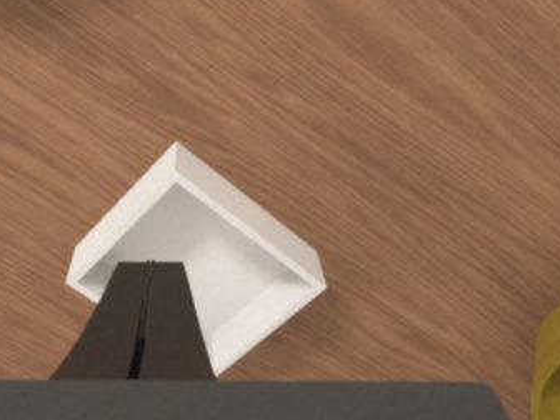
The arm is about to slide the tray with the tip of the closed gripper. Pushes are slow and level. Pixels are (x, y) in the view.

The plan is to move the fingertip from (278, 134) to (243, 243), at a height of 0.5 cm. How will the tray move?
It slides, and turns clockwise by about 20° (seen from above).

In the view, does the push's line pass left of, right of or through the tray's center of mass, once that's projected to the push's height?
Right of it

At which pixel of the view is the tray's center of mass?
(195, 260)

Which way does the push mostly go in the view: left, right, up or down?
down
